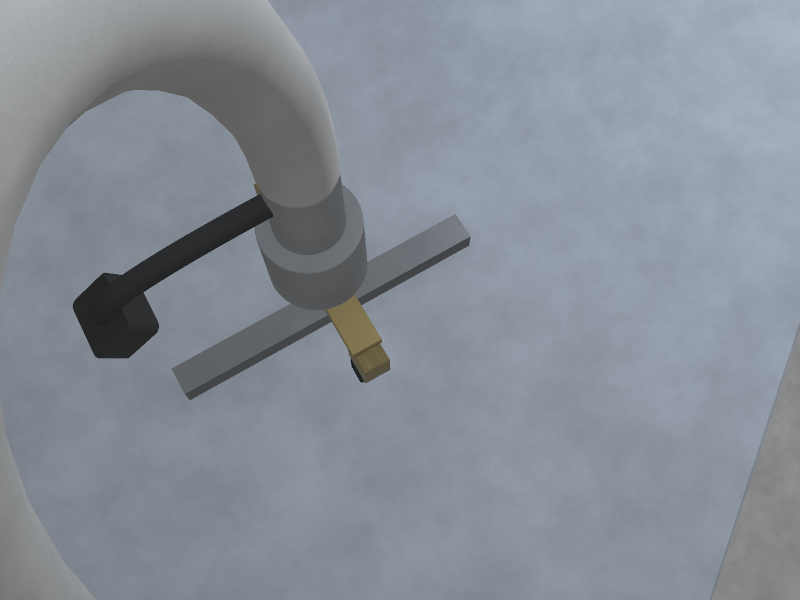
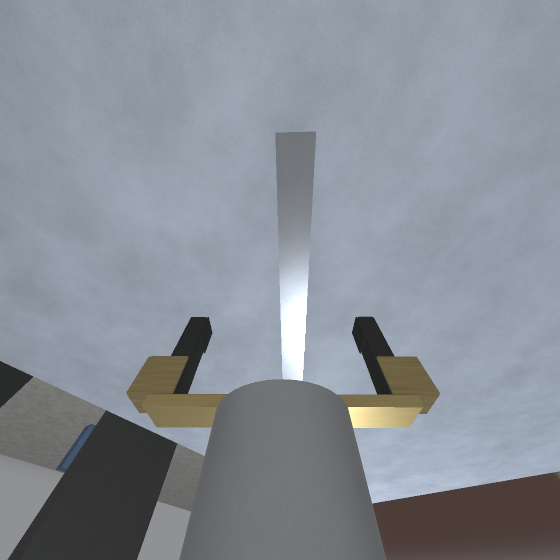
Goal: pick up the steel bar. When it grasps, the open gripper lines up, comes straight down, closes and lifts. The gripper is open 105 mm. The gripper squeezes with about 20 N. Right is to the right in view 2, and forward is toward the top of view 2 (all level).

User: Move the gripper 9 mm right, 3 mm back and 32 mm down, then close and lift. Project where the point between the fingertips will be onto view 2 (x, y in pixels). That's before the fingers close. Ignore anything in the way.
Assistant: [292, 300]

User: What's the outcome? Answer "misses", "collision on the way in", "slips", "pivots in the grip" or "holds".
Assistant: holds
